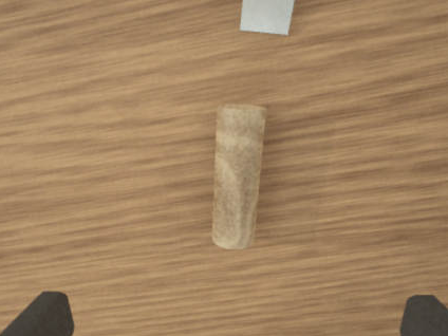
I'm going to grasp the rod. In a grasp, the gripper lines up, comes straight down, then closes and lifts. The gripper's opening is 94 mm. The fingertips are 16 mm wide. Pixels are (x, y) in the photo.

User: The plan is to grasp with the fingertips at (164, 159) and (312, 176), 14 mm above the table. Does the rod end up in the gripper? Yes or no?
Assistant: Yes
